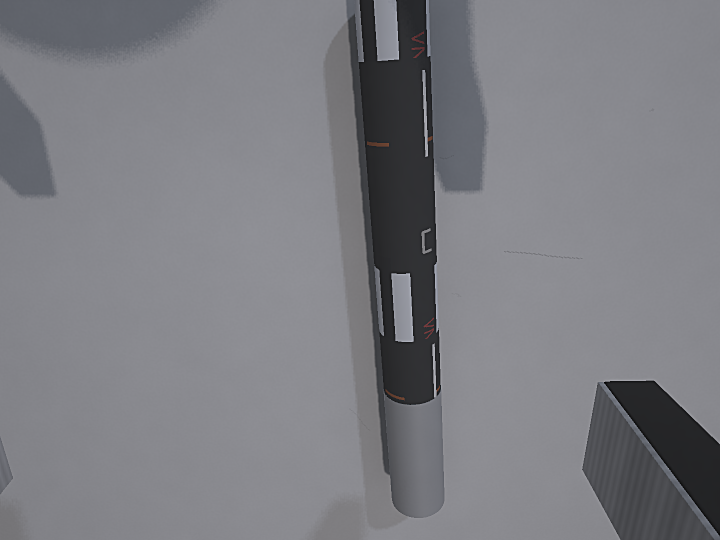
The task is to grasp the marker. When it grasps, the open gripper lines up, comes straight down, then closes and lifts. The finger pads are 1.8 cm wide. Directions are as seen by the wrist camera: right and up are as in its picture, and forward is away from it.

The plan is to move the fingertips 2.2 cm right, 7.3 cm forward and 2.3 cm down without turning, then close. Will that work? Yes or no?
Yes

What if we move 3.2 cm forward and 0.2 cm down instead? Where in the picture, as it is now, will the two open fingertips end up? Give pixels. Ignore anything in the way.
(95, 402) and (528, 396)

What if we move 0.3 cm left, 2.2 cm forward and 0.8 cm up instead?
(58, 363) and (532, 357)

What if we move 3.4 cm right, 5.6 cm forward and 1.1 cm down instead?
(269, 412) and (631, 407)

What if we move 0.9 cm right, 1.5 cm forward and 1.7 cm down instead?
(99, 500) and (603, 492)
